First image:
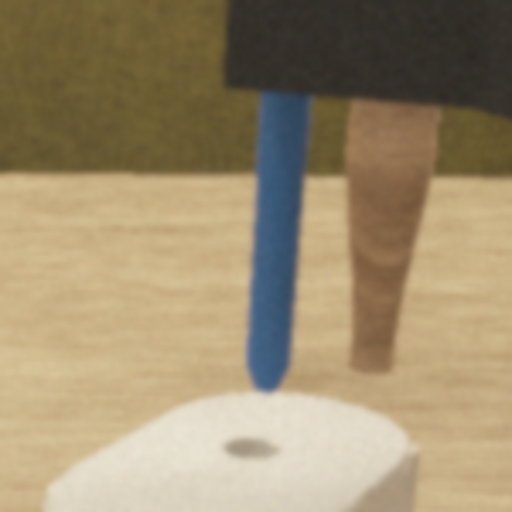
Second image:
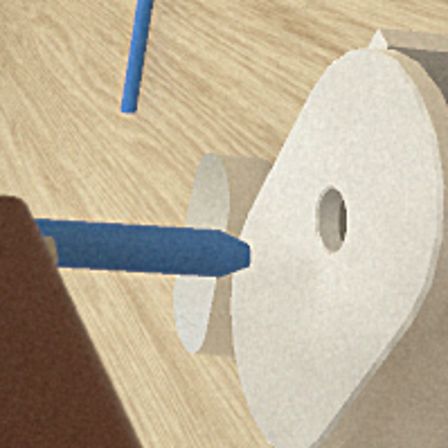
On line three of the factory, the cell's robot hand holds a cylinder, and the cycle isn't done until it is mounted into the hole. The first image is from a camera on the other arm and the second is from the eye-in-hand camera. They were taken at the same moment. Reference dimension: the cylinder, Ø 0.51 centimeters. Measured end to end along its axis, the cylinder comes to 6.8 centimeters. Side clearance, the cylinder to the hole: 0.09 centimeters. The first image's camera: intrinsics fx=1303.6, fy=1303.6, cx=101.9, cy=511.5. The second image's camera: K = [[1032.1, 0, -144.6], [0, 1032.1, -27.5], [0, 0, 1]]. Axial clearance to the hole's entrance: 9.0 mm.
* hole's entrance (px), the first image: [251, 447]
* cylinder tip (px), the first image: [266, 389]
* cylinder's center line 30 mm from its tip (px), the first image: [285, 114]
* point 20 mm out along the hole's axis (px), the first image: [260, 282]
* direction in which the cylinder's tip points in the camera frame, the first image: [-0.01, 0.89, 0.46]
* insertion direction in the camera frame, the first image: [0.00, 0.91, 0.42]
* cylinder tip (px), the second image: [246, 255]
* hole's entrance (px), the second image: [330, 219]
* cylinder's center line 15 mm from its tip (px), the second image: [110, 246]
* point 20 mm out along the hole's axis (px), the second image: [150, 201]
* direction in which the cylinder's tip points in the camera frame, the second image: [1.00, 0.07, 0.02]
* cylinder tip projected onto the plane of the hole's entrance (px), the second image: [327, 263]
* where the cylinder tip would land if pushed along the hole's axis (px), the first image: [262, 463]
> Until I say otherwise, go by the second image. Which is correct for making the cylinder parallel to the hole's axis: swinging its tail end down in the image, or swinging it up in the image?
up
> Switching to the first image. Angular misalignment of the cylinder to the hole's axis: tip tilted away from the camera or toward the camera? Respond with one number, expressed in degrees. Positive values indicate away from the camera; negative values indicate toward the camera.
2.2
